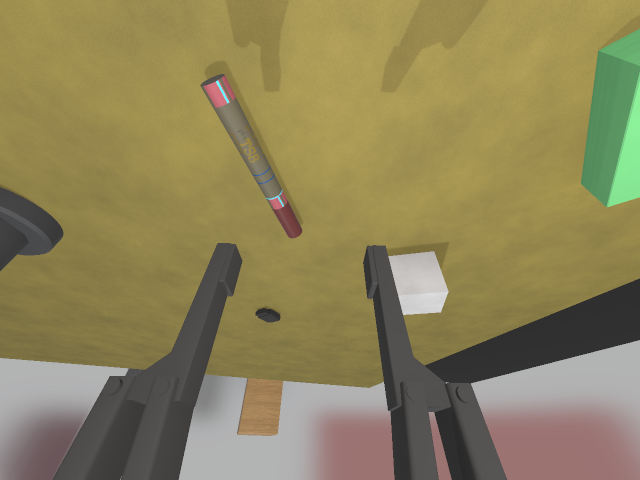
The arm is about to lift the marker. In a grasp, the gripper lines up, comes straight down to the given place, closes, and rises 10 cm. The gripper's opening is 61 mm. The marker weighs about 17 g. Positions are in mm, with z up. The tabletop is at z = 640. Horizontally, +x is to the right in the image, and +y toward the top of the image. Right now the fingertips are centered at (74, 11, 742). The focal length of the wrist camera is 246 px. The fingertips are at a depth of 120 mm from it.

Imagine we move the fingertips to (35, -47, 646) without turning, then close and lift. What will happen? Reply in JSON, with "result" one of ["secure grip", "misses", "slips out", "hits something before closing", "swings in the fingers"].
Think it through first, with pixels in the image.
Open fingertips: (237, 207) and (303, 208)
Their height above the table: 6 mm
Way in: clear.
The fingers overlap it by 10 mm from their tips.
Width at the pads: 17 mm
Once gripped, the pads press on it head-on.
Weight: about 17 g
Center of mass: (264, 176), 36 mm horizontally from the middle of where it's gripped
The pads can hold that.
Answer: {"result": "secure grip"}

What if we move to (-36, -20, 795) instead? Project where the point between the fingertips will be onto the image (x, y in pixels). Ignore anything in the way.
(51, 385)

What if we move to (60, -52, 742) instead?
(285, 308)
